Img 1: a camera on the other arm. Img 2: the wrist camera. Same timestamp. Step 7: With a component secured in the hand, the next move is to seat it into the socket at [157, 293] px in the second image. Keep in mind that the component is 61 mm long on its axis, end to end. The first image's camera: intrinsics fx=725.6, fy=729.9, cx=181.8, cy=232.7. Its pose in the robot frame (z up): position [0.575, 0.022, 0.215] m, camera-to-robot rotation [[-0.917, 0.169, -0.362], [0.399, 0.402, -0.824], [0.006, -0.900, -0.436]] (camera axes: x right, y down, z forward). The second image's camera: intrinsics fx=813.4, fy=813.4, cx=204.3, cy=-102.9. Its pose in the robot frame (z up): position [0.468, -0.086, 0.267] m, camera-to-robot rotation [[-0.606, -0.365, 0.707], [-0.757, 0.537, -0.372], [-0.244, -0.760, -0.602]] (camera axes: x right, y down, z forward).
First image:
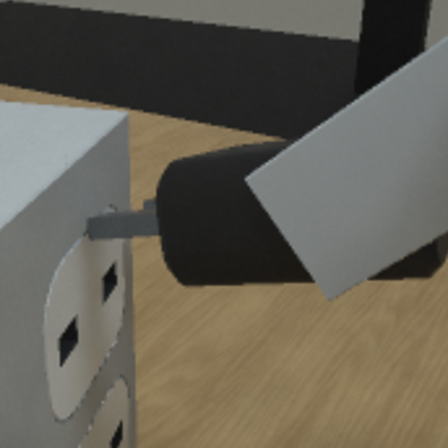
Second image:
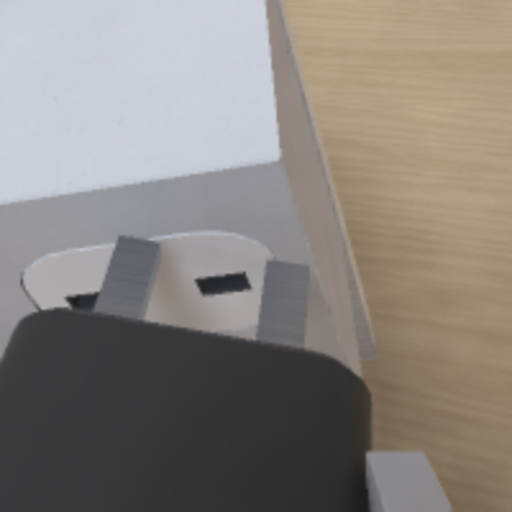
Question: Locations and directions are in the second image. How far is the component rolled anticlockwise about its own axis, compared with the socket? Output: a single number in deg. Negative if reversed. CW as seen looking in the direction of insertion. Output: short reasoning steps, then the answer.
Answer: Across its tip, its midline runs from x=120, y=242 to x=309, y=273
Matched to the socket, that would run from x=123, y=259 to x=308, y=255
So it's rolled about 14° clockwise
Final answer: -14
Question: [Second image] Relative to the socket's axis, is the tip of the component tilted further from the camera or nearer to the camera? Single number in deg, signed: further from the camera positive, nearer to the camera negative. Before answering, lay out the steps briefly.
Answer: If it were straight, the component would be seen about 62° from end-on
It's seen about 50° from end-on
Its tail end leans 62 - 50 = 12° nearer to the camera, so its tip points further from the camera
Final answer: 12
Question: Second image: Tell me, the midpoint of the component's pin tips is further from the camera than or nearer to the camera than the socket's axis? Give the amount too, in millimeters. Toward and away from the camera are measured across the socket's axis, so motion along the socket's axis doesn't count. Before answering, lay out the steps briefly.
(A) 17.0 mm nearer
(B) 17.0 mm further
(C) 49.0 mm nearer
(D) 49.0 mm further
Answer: The second image: tip at x=213, y=257, socket at x=157, y=293
The first image: tip at x=124, y=216, socket at x=90, y=309
Let g be the gap along the axis, d the offset away from the second image's camera, and s the offset to the right in the second image
s ≈ 8.5 mm
In the second image it looks -4.8 mm out along the axis: 0.9 g + 0.44 d - 0.01 s = -4.8
In the first image it looks -18.9 mm across the axis (down is positive): 0.95 d - 0.32 s = -18.9
Solving: g = 3.1 mm, d = -17.0 mm
Final answer: A
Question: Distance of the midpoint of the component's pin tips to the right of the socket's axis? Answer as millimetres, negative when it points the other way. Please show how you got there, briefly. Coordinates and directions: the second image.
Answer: Tip at x=213, y=257, socket at x=157, y=293
Gap along the axis ≈ 3.0 mm
Pushed straight in, it lands at x=212, y=237
Its miss has a component of 54.3 px to the right
Scale that way ≈ 6.39 px/mm
Offset = 54.3 / 6.39 = 8.5 mm
Final answer: 8.5
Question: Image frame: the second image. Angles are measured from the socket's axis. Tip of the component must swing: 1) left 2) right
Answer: 1
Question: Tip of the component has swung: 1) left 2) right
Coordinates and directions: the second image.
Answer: 2
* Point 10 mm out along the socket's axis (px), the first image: x=140, y=316
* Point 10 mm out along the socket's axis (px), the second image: x=155, y=358
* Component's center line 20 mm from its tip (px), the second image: x=186, y=388
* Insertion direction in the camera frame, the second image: [-0.01, -0.62, 0.79]
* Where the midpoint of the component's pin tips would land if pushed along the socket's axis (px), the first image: x=109, y=215
